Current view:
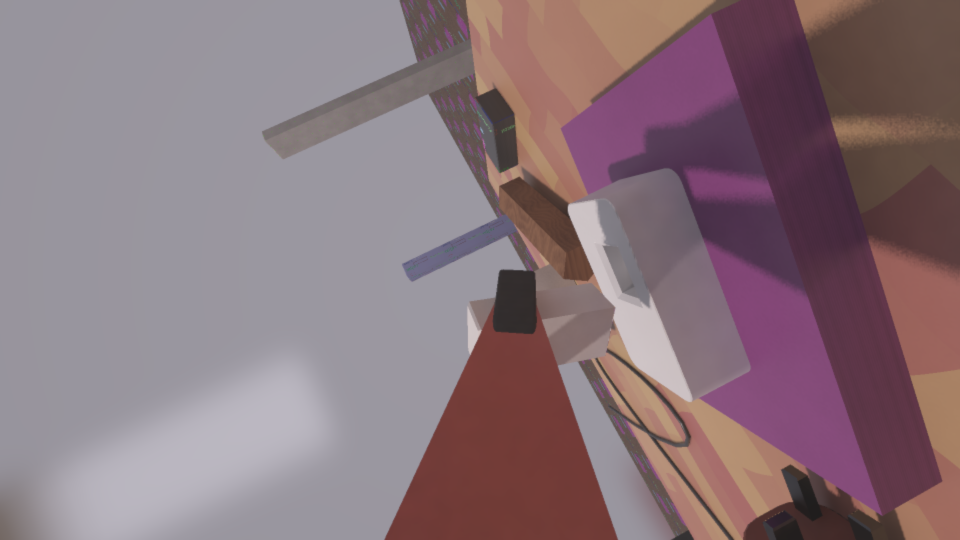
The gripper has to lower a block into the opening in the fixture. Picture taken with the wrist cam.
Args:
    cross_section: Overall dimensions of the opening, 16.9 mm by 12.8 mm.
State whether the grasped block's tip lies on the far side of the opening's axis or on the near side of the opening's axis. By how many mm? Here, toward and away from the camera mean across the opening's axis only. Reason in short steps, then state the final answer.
Tip at (600, 318), opening at (617, 273)
Gap along the axis ≈ 13.7 mm
Pushed straight in, it lands at (644, 296)
Its miss has a component of 11.7 px to the near side
Scale that way ≈ 1.31 px/mm
Offset = 11.7 / 1.31 = 8.9 mm
Answer: Near side, 8.9 mm
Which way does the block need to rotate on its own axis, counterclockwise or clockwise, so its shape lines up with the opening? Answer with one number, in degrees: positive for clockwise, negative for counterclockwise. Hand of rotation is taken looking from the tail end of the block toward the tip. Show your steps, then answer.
Across its tip, its midline runs from (596, 339) to (604, 296)
Matched to the opening, that would run from (602, 345) to (598, 292)
So it's rolled about 25° clockwise
Answer: -25
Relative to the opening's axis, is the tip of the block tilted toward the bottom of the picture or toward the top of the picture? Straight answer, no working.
Down
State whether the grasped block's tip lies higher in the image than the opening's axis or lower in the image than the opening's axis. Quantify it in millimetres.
Lower, 9.1 mm
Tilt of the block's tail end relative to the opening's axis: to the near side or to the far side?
Near side
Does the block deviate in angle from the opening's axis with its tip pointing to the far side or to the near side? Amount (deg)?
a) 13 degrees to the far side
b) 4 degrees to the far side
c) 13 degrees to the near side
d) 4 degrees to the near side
a
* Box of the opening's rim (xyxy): [597, 247, 638, 302]
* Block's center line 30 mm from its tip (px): (494, 337)
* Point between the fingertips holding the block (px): (514, 318)
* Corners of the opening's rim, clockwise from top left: (597, 247), (616, 249), (638, 302), (617, 295)
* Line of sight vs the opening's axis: 70 degrees
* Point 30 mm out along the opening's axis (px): (528, 318)
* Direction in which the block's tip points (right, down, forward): [0.97, -0.13, 0.22]
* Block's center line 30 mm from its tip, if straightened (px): (501, 368)
